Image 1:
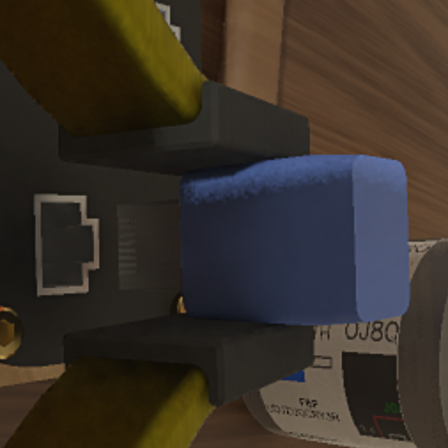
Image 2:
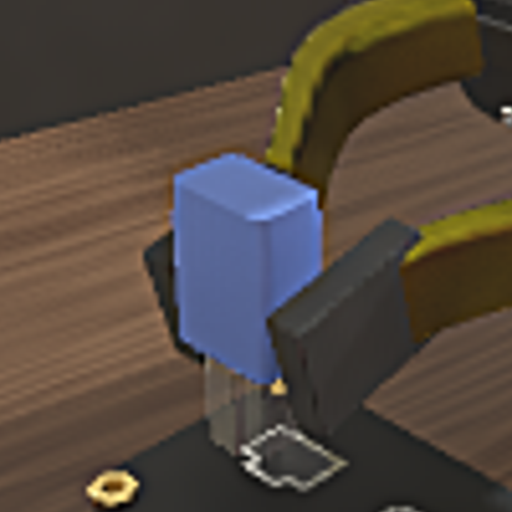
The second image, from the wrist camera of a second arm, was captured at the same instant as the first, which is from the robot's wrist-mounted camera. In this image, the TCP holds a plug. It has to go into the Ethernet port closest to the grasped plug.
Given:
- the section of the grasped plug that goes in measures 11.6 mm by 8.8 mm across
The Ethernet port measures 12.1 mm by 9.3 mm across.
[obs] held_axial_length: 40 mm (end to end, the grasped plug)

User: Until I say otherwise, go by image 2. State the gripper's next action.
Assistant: Shift the plug 6 mm right and 4 mm to the far side. Then guide it straight in.
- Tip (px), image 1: (135, 246)
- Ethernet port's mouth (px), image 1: (61, 244)
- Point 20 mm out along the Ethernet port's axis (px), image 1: (154, 240)
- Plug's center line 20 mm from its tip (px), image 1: (241, 243)
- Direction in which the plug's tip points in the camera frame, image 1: [-0.76, 0.02, 0.64]
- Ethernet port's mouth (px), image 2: (292, 456)
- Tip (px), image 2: (253, 433)
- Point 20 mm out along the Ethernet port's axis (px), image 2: (290, 345)
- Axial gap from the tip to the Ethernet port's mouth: 8 mm
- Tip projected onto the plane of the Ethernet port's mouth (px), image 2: (254, 476)
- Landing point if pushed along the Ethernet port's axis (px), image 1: (100, 247)
